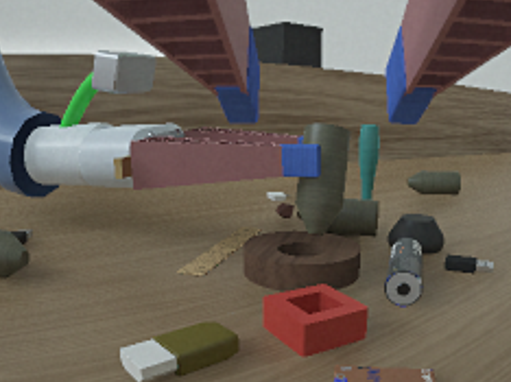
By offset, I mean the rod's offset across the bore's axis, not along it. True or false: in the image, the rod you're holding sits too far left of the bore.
False
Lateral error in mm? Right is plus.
8.1 mm
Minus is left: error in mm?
8.1 mm
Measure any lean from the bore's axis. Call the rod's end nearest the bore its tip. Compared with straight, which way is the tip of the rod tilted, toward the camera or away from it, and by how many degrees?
Toward the camera, 19°
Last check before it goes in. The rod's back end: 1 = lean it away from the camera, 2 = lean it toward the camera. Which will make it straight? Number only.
2
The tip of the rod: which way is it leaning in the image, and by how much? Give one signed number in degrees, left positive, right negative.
5°
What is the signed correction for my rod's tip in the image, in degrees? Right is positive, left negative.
5°
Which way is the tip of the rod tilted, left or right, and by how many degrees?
Left, 5 degrees
